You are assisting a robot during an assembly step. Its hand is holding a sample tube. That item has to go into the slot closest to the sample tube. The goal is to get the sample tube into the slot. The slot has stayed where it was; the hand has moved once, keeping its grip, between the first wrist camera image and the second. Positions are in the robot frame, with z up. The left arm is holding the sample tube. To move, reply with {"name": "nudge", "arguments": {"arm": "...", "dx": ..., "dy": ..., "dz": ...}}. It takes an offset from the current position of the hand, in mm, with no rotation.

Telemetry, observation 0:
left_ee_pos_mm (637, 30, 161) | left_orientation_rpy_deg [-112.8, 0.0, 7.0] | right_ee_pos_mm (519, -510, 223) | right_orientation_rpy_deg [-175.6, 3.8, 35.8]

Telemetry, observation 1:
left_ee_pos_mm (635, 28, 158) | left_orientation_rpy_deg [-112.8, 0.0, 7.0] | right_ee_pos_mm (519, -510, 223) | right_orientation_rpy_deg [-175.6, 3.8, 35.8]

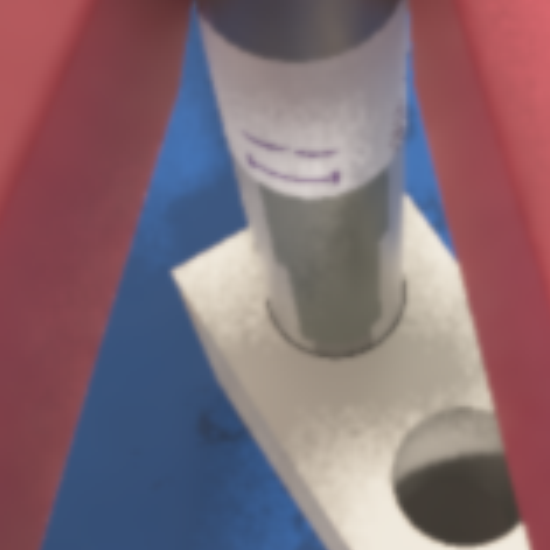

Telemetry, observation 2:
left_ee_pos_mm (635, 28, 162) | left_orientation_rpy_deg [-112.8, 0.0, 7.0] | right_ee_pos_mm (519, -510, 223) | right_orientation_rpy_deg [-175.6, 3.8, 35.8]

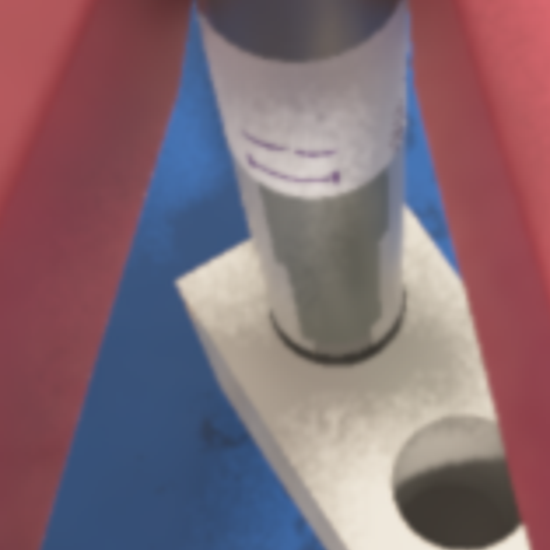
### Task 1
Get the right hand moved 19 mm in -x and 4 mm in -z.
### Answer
{"name": "nudge", "arguments": {"arm": "right", "dx": -19, "dy": 0, "dz": -4}}
